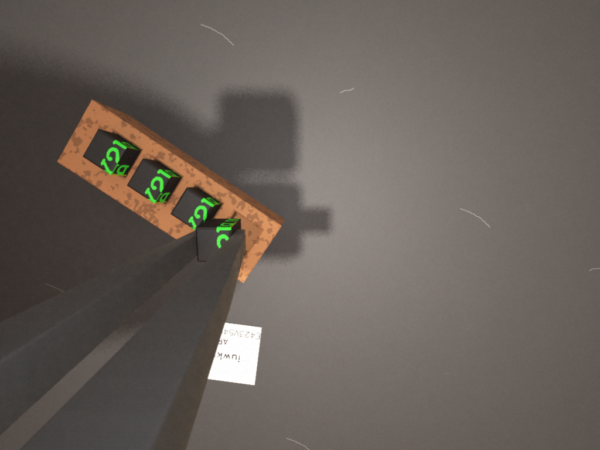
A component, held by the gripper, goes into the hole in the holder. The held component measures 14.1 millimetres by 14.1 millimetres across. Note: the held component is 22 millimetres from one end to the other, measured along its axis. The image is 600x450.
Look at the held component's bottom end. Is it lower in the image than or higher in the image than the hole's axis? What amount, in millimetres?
Higher, 1 mm

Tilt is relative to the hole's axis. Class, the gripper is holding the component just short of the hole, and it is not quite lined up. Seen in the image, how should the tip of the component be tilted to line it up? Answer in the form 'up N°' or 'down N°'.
down 4°

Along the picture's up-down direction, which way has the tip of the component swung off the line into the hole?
Upward

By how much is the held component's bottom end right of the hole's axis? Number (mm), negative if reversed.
-6

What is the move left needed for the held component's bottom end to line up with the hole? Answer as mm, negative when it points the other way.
-6

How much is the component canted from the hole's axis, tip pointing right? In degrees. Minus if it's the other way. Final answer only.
0

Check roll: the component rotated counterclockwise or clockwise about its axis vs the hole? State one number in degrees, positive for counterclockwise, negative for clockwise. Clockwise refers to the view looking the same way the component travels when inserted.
34

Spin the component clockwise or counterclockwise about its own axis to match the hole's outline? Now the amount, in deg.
Clockwise, 34 degrees

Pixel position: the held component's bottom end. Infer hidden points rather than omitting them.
(226, 233)

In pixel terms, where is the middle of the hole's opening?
(239, 234)

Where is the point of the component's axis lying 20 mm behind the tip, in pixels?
(215, 243)

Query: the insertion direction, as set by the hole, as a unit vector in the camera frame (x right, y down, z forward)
[0.02, -0.12, 0.99]

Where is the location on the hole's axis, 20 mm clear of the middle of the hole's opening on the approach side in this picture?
(229, 241)

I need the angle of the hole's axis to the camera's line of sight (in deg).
14 degrees

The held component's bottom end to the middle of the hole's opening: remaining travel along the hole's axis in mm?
Can't tell exactly from nearly end-on: probably 0 to 10 mm. A look from the side would help.

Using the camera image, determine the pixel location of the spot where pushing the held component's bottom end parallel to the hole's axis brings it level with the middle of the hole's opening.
(227, 232)
